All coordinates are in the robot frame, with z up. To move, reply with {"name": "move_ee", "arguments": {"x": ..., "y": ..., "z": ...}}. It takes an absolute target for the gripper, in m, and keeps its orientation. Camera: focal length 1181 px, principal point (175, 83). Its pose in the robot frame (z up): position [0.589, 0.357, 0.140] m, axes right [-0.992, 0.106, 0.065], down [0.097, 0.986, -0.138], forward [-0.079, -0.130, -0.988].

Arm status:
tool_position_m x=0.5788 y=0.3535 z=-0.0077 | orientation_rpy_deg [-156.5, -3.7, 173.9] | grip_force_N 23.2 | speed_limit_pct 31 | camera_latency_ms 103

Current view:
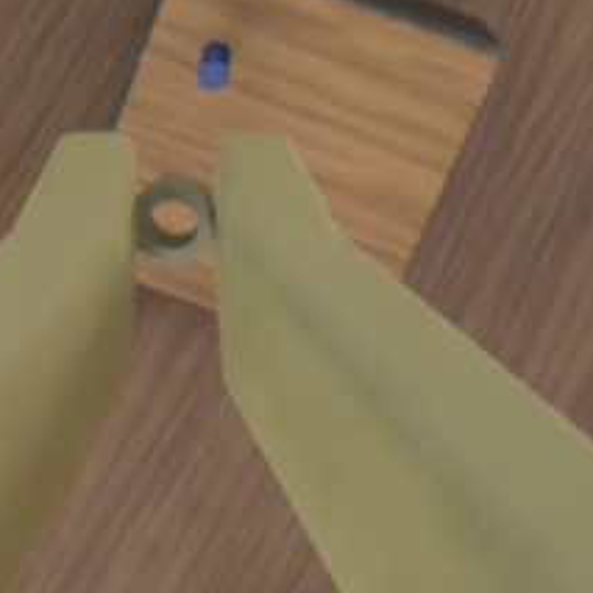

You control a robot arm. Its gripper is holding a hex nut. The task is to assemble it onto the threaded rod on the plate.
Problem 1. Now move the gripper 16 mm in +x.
{"name": "move_ee", "arguments": {"x": 0.5948, "y": 0.3535, "z": -0.0077}}
